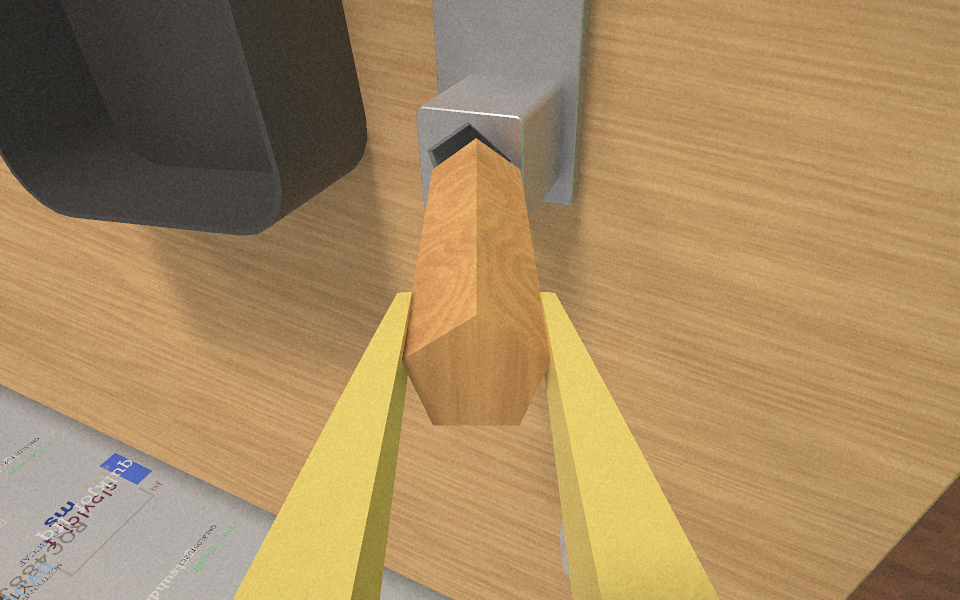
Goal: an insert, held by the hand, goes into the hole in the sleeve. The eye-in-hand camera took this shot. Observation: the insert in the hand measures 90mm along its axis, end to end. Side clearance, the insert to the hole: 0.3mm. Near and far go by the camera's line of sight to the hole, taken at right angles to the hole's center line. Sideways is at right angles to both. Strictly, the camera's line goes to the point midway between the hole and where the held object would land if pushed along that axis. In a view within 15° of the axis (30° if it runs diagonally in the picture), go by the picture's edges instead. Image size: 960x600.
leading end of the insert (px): [476, 183]
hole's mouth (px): [469, 170]
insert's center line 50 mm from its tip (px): [476, 265]
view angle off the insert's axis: 21.8°
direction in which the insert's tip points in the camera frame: [0.00, -0.54, 0.84]
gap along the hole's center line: 8.1 mm
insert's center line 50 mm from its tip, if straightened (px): [393, 264]
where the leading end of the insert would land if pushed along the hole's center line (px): [486, 172]
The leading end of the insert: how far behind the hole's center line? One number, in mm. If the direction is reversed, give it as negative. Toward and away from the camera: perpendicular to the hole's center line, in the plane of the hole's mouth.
-3.8
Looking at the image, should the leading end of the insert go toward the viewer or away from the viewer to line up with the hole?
away
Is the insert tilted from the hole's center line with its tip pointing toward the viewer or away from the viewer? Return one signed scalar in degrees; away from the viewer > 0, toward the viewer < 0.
17.7
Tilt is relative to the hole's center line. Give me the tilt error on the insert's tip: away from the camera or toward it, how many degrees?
Away from the camera, 17.7°
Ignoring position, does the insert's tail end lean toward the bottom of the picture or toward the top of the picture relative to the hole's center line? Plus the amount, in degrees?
down, 15.1°
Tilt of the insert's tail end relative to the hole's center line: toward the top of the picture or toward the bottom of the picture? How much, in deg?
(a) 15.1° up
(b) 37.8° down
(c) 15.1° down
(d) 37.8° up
c
